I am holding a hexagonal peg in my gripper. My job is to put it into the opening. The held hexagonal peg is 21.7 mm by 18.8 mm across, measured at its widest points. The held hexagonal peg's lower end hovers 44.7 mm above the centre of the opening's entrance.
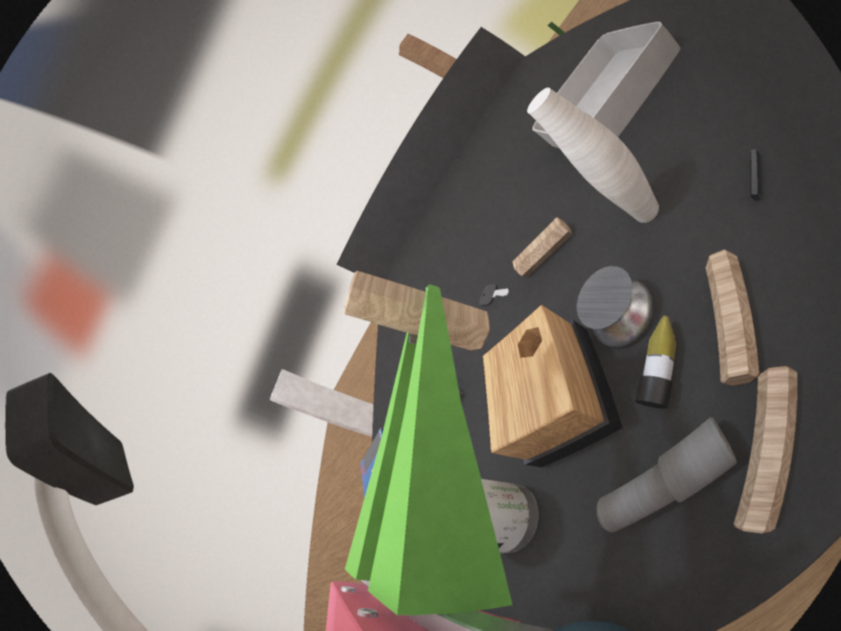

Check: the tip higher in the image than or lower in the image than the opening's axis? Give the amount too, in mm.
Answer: lower, 7.0 mm
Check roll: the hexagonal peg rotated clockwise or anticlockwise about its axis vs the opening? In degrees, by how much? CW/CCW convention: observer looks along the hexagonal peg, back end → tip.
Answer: clockwise, 3.6 degrees
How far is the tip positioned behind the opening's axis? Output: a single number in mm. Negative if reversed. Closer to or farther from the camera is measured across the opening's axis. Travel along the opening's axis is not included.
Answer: -16.2
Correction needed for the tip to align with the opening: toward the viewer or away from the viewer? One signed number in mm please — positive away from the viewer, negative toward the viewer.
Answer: 16.2
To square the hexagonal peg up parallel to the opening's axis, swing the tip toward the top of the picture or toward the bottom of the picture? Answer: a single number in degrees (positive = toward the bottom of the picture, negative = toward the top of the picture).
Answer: 8.7
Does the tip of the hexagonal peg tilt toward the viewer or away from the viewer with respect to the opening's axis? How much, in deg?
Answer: toward, 5.2 degrees
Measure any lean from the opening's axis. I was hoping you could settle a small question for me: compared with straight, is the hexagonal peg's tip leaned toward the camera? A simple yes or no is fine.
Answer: Yes
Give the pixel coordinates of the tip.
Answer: (480,331)
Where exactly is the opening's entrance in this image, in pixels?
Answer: (529,342)
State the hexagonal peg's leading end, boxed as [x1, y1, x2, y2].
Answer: [472, 315, 489, 348]
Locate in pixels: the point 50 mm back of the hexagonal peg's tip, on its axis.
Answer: (385,303)
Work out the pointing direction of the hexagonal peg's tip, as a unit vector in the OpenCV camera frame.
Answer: [0.94, 0.28, 0.22]
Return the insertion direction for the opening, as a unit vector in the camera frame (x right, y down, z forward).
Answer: [0.86, 0.40, 0.32]
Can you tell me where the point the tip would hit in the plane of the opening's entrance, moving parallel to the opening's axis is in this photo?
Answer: (539,360)
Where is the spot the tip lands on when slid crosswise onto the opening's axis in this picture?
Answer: (473,313)
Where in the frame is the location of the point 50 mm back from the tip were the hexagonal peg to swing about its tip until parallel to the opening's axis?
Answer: (392,289)
